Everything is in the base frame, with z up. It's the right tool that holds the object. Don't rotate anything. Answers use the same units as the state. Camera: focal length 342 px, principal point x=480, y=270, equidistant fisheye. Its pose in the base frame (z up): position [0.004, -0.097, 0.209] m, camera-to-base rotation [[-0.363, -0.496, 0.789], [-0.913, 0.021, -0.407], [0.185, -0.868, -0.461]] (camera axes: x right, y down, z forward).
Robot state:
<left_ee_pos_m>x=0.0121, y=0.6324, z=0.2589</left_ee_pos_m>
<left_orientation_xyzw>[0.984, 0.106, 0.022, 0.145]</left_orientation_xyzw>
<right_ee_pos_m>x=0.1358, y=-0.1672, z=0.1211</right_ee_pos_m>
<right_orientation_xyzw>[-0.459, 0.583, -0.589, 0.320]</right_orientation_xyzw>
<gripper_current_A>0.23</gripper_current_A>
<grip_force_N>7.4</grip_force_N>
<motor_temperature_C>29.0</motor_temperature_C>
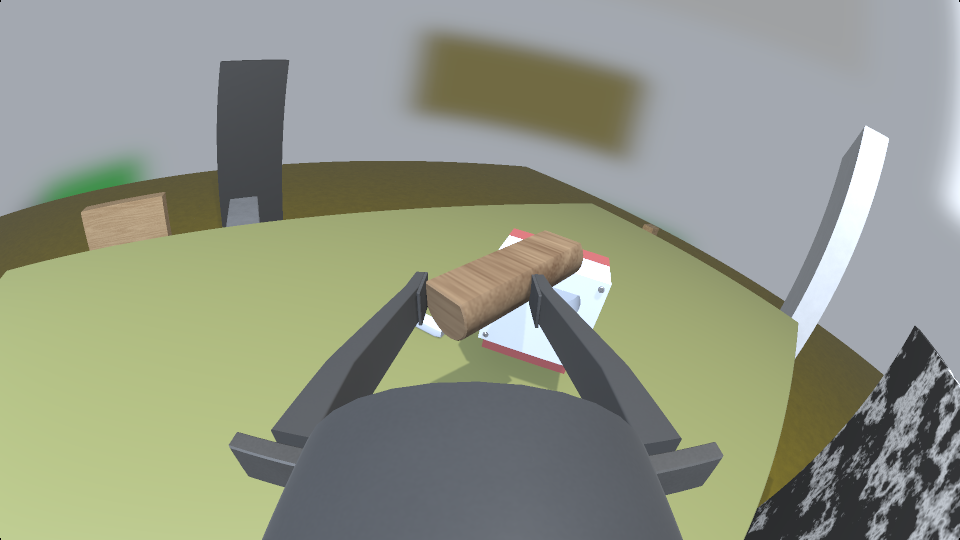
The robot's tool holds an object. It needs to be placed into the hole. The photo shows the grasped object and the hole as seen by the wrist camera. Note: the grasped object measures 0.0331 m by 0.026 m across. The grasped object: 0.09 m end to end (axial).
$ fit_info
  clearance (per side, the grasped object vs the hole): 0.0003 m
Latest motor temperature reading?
29.0 C
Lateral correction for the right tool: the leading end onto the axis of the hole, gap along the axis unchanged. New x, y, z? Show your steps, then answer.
Now at x=0.1358, y=-0.1672, z=0.1211
Move by x=-0.0053, y=-0.0064, z=-0.0437
x: 0.1358 - 0.0053 = 0.1305
y: -0.1672 - 0.0064 = -0.1736
z: 0.1211 - 0.0437 = 0.0774
So: x=0.1305, y=-0.1736, z=0.0774
